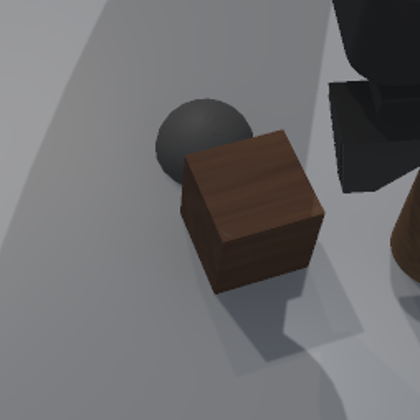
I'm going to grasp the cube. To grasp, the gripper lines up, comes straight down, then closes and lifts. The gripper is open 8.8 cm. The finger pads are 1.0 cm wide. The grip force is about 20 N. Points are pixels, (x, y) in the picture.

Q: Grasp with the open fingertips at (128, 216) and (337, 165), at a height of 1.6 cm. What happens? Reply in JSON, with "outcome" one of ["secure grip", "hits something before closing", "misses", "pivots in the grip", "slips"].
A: {"outcome": "secure grip"}
